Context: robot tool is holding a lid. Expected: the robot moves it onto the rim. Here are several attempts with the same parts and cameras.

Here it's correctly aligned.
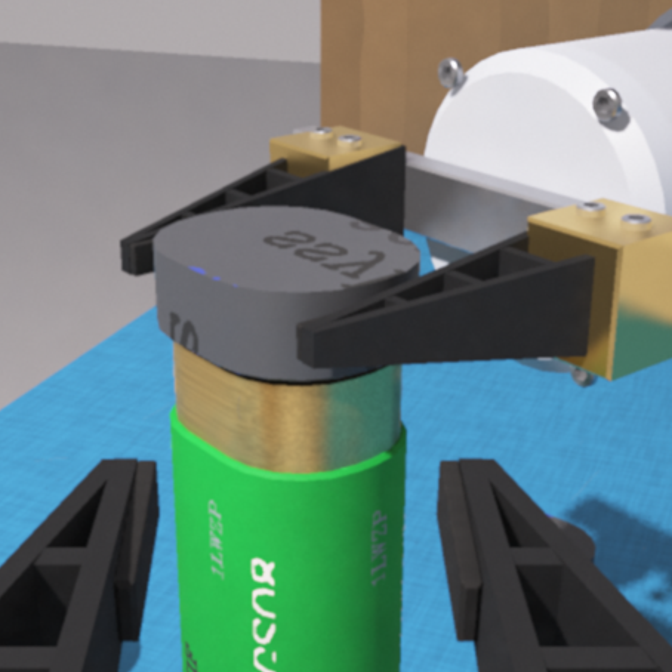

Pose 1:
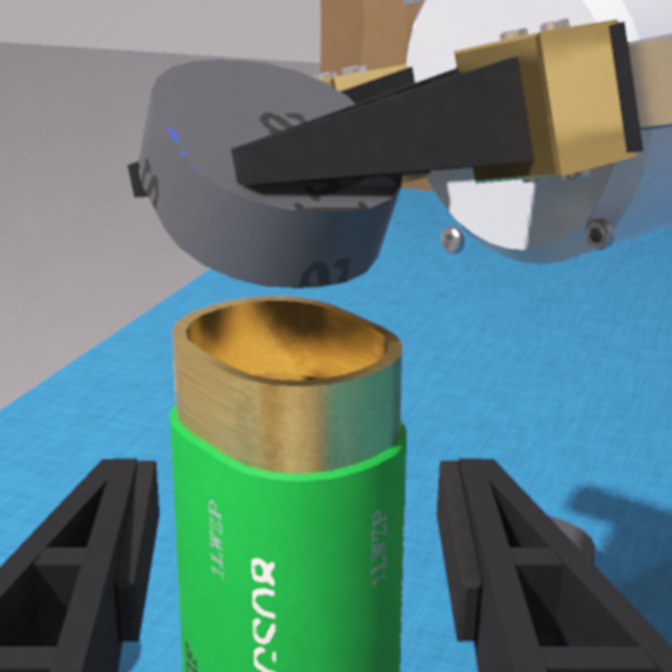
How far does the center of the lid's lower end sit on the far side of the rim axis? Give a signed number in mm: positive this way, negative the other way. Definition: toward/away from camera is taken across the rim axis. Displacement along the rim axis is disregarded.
6

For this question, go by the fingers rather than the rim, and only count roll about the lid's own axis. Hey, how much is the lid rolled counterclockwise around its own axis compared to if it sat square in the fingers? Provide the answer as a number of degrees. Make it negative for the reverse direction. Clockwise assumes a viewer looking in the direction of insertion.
-12.6

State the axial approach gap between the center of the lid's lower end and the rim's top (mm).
19 mm

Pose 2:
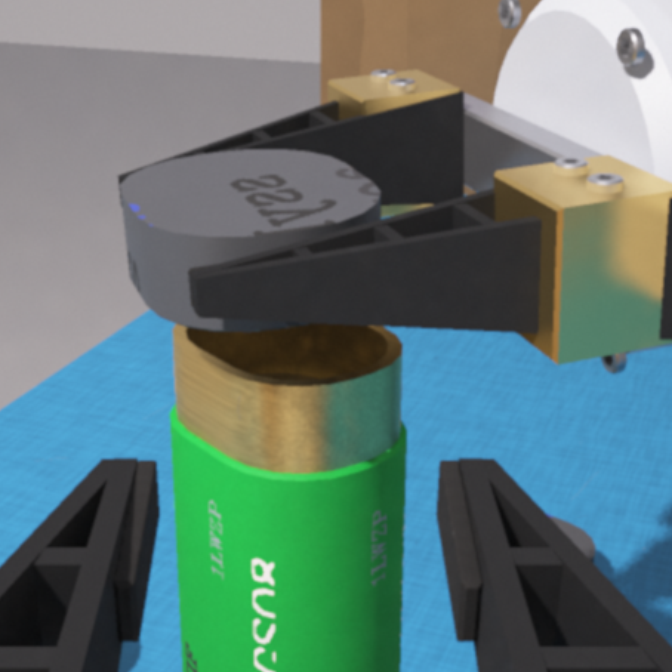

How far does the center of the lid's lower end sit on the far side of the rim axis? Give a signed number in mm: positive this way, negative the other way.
-6

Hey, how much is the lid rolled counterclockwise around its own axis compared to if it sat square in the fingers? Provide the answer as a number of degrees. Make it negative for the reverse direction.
0.0

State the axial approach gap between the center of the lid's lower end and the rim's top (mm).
12 mm

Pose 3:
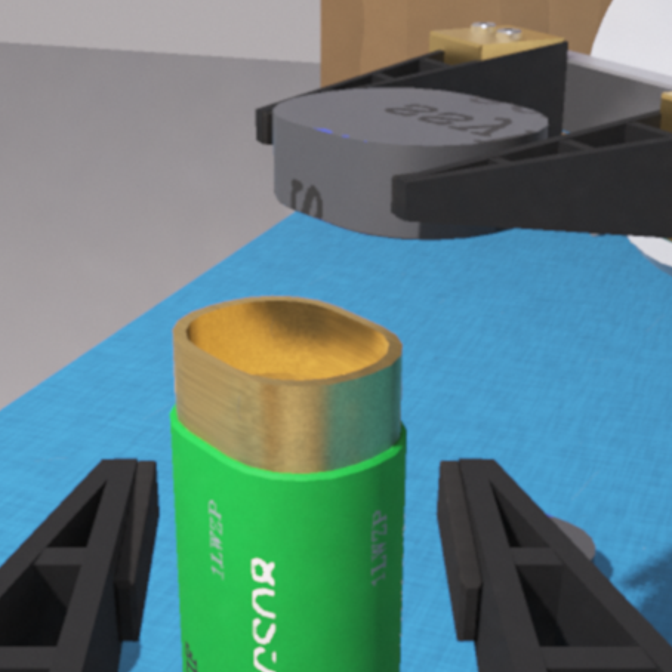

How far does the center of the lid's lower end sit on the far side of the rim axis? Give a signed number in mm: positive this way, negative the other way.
5

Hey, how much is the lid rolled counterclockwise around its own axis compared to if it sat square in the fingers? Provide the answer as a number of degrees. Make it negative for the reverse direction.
11.5

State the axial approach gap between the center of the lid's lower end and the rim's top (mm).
20 mm

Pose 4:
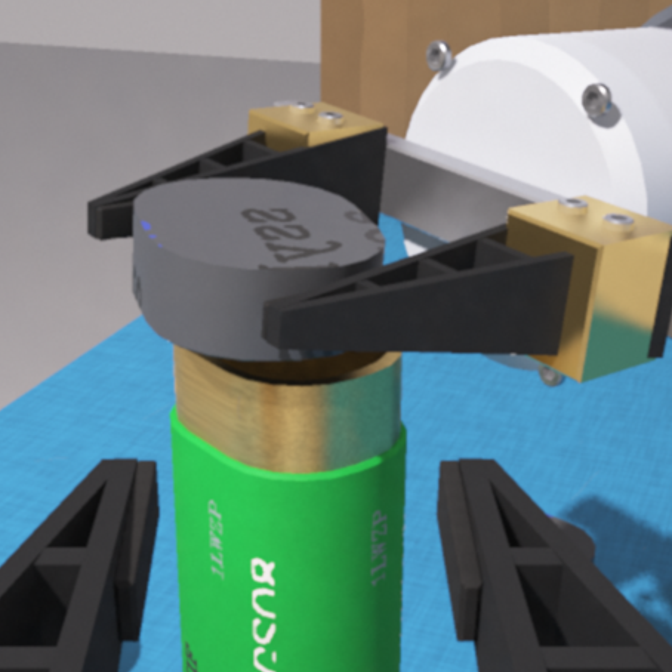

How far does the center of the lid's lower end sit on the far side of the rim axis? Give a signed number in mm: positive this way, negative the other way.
-4

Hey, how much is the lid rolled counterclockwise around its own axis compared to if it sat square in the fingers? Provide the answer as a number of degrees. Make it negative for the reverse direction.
-20.9

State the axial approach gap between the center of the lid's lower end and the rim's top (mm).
7 mm

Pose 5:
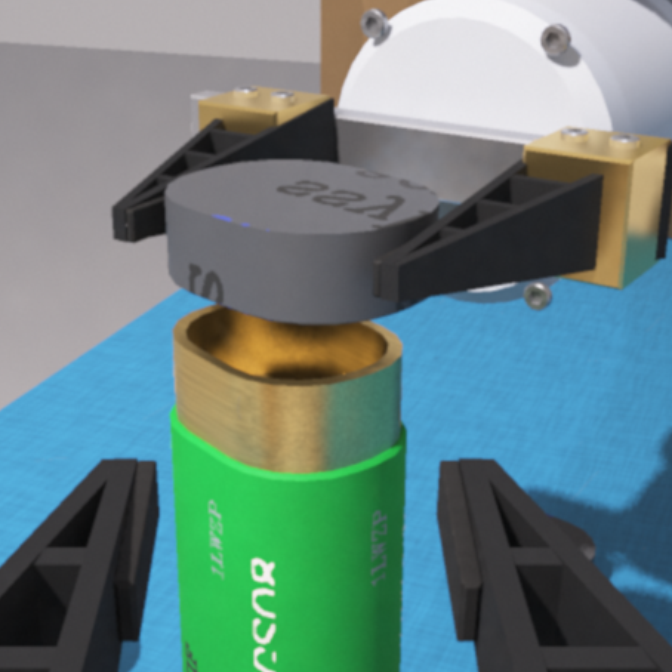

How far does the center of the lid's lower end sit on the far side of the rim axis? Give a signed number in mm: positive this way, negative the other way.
2

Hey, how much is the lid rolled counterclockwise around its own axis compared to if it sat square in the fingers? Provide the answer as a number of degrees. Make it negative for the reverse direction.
-11.8

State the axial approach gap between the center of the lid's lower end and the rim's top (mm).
9 mm
